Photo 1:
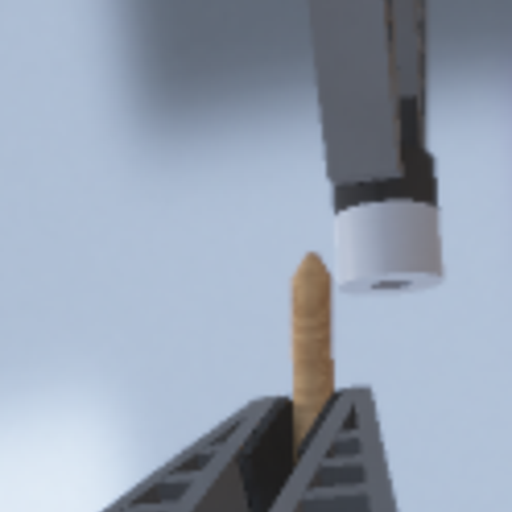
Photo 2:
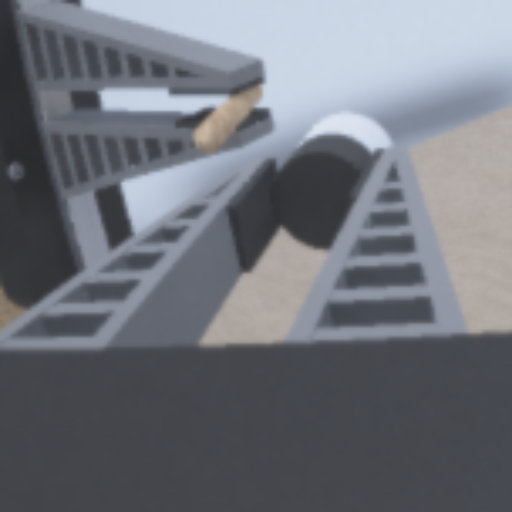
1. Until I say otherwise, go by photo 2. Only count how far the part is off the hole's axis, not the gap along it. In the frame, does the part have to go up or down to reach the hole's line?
It has to go down in the frame.

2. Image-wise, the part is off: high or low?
High

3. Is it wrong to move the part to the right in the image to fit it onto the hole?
No

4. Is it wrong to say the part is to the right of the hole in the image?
Yes

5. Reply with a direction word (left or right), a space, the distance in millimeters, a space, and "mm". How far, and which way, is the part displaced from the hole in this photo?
left 33.2 mm

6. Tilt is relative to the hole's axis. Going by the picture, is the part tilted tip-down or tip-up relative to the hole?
tip-down
